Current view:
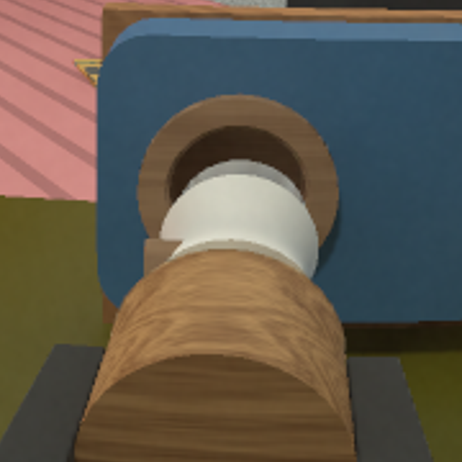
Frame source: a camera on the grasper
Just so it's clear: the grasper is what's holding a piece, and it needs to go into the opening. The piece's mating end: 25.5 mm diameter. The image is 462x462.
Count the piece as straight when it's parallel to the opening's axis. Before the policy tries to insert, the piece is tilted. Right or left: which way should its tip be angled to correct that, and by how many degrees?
Left, 3 degrees
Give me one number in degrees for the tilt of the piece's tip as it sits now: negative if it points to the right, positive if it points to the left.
-3°
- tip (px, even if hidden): (241, 220)
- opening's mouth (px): (238, 195)
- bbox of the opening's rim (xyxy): [169, 130, 306, 257]
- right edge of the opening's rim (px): (306, 193)
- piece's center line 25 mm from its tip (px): (236, 270)
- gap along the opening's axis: 13.6 mm
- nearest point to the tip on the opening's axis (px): (238, 217)
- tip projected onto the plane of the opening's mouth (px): (241, 197)
